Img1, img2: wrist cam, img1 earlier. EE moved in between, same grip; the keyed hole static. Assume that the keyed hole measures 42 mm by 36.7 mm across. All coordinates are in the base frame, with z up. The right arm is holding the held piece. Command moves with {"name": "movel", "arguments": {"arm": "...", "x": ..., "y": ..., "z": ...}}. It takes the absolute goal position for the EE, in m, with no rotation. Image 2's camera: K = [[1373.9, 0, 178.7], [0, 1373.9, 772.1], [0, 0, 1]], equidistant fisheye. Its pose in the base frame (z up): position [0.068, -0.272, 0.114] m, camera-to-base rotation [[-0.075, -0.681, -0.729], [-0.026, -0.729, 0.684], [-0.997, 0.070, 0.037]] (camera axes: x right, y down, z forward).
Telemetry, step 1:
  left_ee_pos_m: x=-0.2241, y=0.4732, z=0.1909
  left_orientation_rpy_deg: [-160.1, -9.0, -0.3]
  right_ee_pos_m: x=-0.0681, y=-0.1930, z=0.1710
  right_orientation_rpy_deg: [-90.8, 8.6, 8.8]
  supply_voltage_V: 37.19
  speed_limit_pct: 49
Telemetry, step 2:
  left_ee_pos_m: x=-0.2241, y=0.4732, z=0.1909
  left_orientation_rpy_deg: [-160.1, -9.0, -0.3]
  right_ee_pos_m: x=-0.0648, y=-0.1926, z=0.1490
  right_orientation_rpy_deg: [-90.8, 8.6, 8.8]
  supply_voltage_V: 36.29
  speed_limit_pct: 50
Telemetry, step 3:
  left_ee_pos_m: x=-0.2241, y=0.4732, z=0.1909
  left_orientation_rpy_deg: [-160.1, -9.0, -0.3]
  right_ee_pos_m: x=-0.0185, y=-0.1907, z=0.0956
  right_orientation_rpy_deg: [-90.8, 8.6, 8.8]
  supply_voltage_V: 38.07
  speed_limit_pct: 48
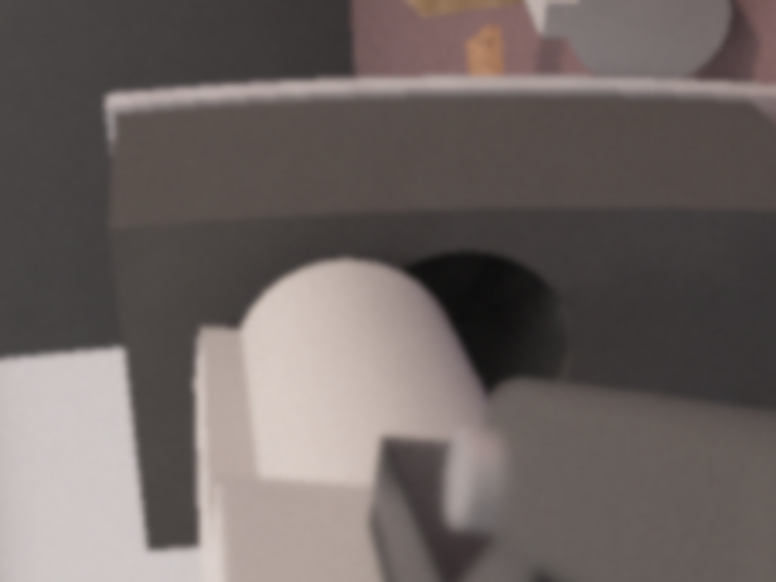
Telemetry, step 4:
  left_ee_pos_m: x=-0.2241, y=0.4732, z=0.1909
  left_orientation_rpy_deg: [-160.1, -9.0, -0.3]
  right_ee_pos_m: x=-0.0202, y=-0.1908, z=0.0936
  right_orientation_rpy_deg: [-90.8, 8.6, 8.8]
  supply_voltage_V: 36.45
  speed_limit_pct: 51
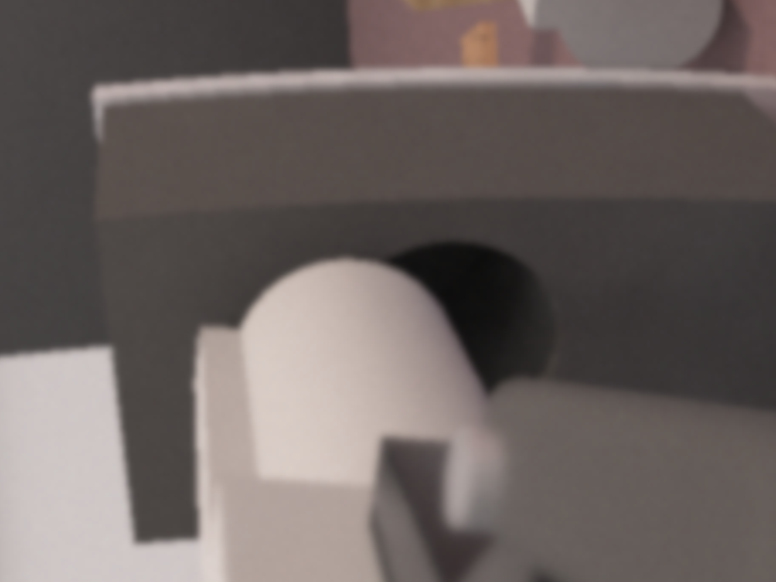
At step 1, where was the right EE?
x=-0.0681, y=-0.1930, z=0.1710
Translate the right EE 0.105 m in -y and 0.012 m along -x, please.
{"name": "movel", "arguments": {"arm": "right", "x": -0.0322, "y": -0.2958, "z": 0.0936}}
